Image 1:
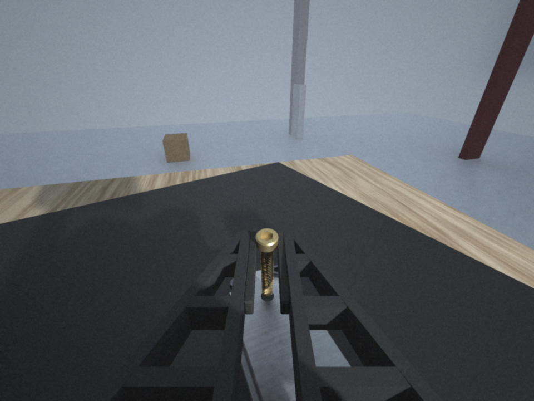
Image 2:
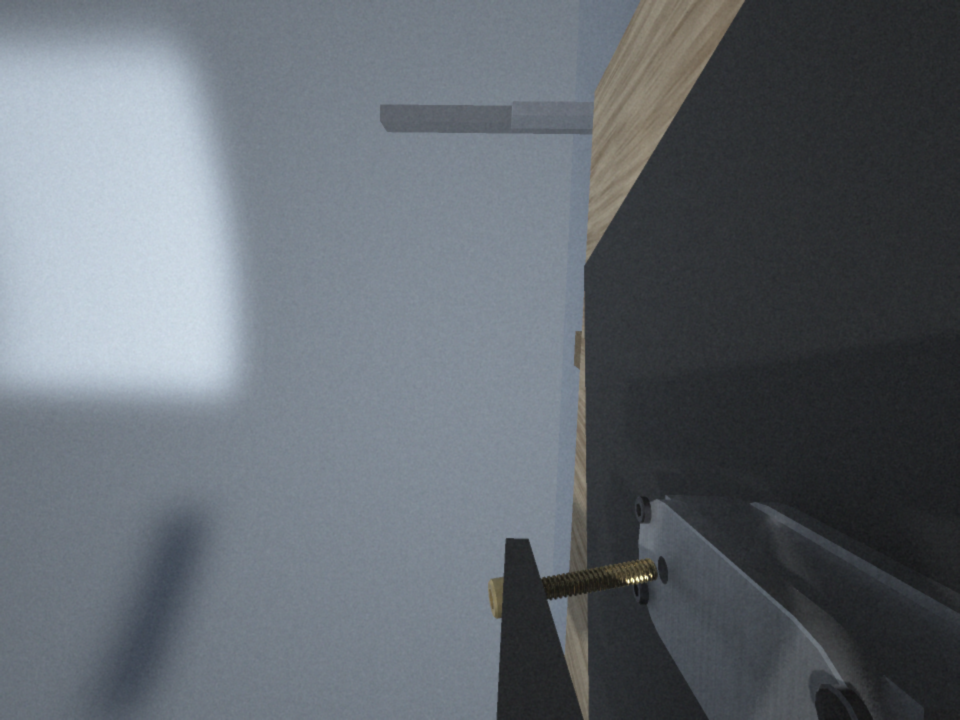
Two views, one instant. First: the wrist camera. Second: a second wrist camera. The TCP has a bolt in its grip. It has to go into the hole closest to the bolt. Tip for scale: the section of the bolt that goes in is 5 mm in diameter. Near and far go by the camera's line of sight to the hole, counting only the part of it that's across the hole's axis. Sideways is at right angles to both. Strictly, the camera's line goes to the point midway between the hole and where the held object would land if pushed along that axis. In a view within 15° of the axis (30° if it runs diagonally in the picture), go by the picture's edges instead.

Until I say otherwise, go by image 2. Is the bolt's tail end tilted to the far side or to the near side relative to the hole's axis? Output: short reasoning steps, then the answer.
If it were straight, the bolt would be seen about 71° from end-on
It's seen about 63° from end-on
Its tail end leans 71 - 63 = 8° to the near side, so its tip points to the far side
Answer: Near side
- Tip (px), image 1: x=267, y=291
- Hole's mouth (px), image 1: x=267, y=295
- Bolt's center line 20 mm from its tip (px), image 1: x=267, y=266
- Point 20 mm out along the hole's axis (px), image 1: x=267, y=262
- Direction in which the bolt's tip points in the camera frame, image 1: [0.01, 0.74, 0.67]
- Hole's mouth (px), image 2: x=662, y=570
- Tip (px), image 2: x=652, y=569
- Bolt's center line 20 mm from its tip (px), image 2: x=572, y=583
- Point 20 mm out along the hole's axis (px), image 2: x=576, y=567
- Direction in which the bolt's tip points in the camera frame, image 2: [0.98, -0.08, 0.19]
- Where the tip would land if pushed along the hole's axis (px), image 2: x=662, y=569
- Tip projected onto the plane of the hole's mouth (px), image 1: x=267, y=295
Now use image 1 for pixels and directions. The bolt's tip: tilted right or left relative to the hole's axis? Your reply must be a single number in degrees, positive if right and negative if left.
0
